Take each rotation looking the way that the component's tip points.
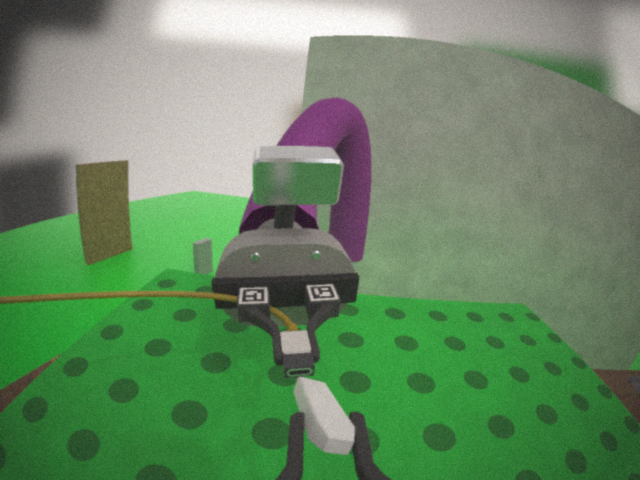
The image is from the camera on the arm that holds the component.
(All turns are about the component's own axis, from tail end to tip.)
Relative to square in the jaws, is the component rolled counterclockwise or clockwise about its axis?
clockwise
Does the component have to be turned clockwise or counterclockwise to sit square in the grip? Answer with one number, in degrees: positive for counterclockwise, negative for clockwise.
18.7
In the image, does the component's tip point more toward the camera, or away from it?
away
